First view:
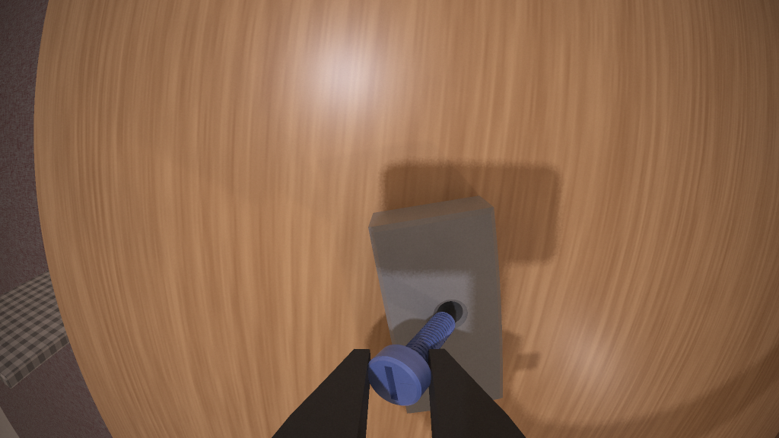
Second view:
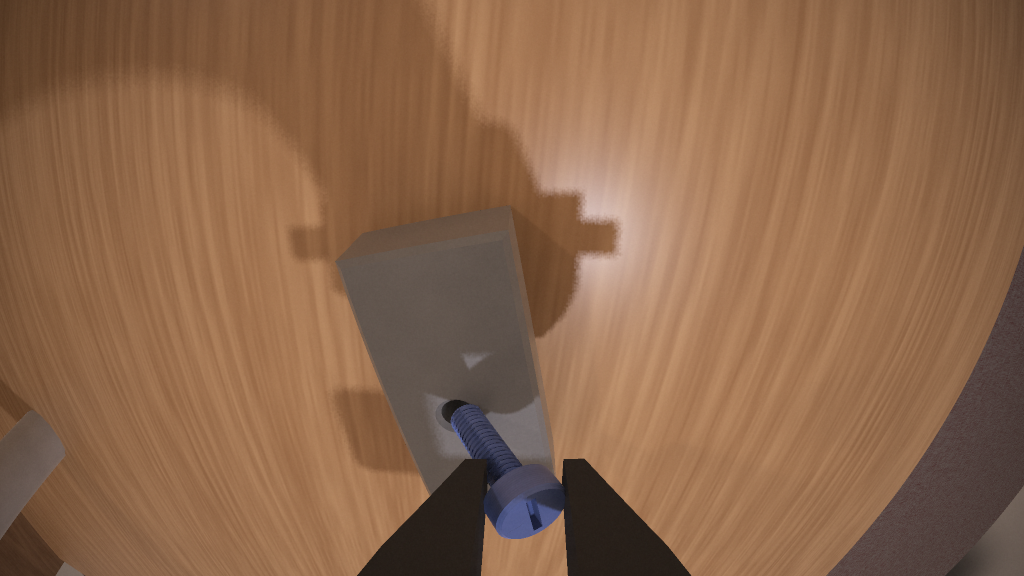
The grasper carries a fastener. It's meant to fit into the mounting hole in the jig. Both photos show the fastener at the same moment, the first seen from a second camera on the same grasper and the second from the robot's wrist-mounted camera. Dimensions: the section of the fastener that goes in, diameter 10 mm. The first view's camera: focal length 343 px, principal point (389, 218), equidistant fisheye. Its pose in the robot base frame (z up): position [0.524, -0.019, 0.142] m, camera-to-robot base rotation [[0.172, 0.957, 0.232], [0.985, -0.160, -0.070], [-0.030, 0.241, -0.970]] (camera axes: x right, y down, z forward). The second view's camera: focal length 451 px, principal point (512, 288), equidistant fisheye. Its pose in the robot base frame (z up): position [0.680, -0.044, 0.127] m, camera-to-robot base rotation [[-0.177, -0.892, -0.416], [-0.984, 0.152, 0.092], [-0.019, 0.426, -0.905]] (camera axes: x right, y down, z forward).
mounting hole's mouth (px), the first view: (450, 314)
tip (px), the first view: (444, 322)
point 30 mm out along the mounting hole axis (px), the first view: (462, 360)
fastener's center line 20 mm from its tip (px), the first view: (421, 349)
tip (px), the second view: (465, 417)
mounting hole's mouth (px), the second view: (457, 416)
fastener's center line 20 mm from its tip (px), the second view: (495, 460)
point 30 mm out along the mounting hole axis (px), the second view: (444, 494)
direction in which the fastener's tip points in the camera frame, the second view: [-0.46, -0.36, 0.81]
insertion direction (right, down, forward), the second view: [0.02, -0.43, 0.90]
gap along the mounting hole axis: 2.3 mm
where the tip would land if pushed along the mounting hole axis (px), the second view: (466, 411)
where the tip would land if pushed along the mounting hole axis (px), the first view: (443, 319)

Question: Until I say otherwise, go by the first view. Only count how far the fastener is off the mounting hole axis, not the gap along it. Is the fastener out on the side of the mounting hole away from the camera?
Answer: Yes

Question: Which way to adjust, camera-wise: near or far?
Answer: Near.

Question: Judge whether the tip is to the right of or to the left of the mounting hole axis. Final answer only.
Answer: left
